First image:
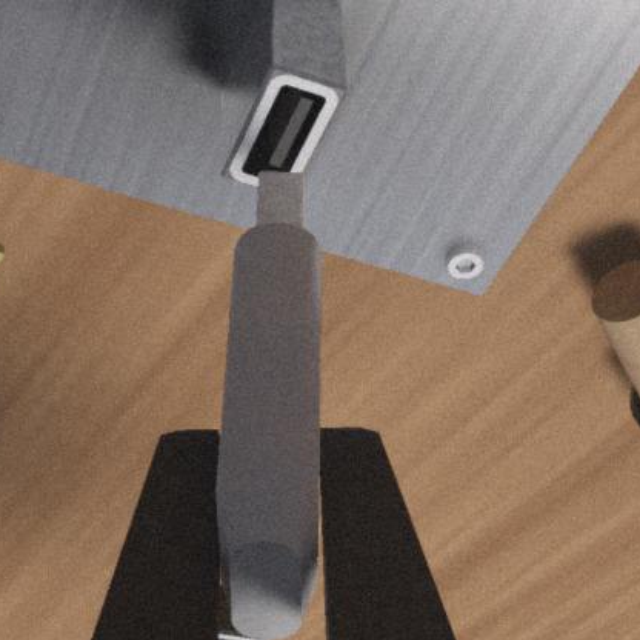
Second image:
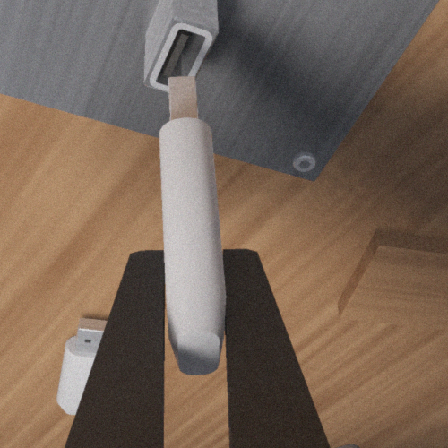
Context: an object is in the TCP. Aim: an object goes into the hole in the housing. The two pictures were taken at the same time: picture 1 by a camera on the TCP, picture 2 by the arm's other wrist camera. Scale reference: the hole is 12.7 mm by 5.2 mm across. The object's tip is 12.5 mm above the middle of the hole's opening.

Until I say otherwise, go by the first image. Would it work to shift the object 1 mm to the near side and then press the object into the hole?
No. Tilt the object's back end 2° right and 5° to the far side, pivoting on its tip. Twist it 22° clockwise, as seen from its back end. Then make that move, and push it straight in.
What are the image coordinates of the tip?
[281, 219]
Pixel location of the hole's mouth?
[282, 135]
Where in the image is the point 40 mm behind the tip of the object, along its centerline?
[269, 506]
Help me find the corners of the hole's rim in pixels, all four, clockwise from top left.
[282, 82], [328, 97], [283, 185], [239, 172]
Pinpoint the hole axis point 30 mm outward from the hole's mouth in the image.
[288, 336]
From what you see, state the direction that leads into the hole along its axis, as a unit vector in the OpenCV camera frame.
[-0.01, -0.77, 0.64]
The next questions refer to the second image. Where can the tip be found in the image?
[182, 101]
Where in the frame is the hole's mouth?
[180, 59]
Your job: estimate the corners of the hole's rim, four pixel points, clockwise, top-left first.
[179, 27], [206, 36], [181, 90], [154, 82]
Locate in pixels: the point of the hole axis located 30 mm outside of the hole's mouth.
[180, 177]
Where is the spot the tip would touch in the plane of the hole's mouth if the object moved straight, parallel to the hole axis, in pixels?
[182, 56]
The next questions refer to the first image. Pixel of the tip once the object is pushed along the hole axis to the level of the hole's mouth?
[279, 141]
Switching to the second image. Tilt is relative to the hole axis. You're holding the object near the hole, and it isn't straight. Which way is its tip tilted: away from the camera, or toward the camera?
toward
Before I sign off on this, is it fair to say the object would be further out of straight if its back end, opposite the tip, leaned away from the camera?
Yes
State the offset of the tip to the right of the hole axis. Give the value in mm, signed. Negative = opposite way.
0
